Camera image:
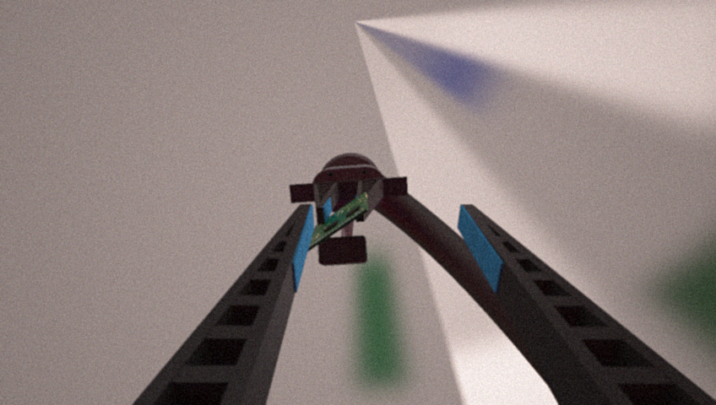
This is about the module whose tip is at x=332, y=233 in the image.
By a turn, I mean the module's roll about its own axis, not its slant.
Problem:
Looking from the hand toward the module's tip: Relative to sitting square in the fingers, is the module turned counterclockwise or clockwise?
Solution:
Clockwise
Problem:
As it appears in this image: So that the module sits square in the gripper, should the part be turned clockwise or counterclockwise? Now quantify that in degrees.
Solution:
Clockwise, 31°
